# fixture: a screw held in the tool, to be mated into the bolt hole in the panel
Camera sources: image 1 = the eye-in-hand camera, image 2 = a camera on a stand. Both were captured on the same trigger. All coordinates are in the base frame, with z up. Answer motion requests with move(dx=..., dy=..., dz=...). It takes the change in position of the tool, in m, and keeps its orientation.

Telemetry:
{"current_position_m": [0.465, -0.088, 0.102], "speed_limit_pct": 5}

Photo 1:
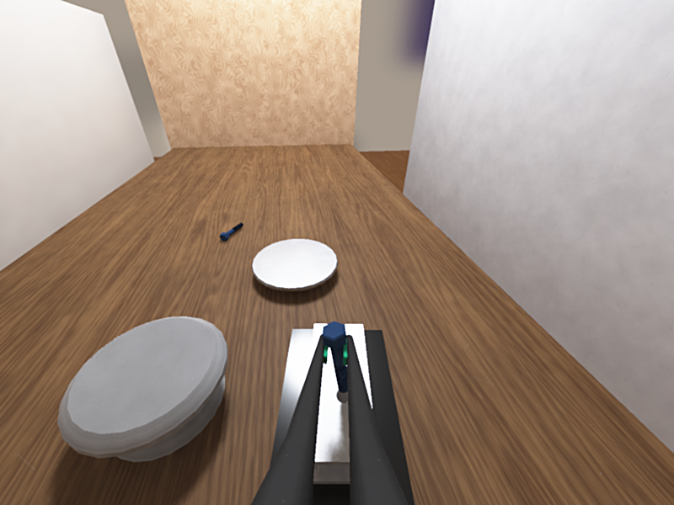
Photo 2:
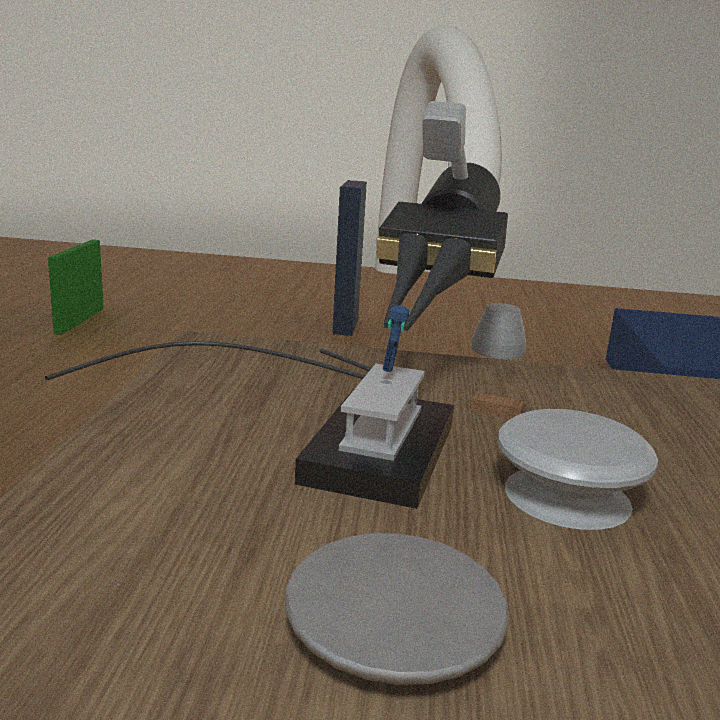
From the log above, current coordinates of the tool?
[0.465, -0.088, 0.102]
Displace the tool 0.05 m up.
move(dx=0.000, dy=0.000, dz=0.050)
